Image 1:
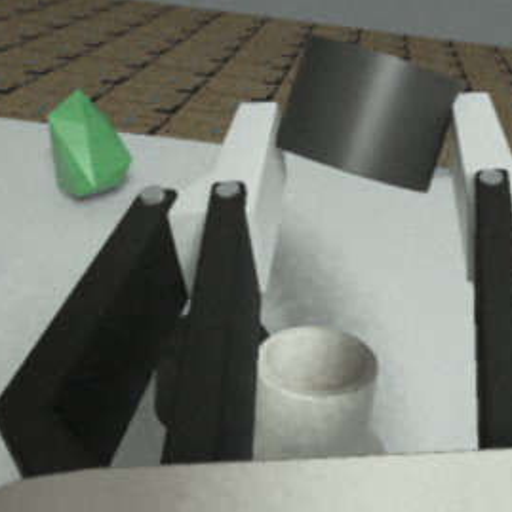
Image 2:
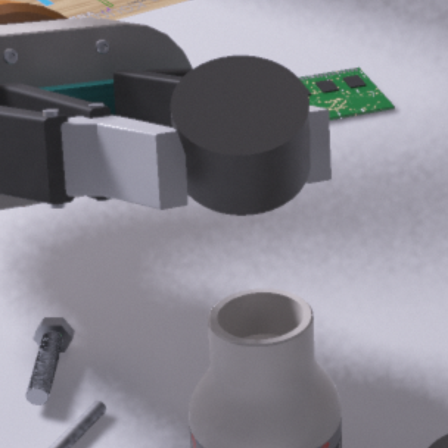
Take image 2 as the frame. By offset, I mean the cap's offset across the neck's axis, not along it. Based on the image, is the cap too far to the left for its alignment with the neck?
Yes

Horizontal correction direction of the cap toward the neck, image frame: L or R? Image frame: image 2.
R

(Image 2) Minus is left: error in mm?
-3 mm

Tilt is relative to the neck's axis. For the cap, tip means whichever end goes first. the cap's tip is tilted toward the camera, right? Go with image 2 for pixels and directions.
no
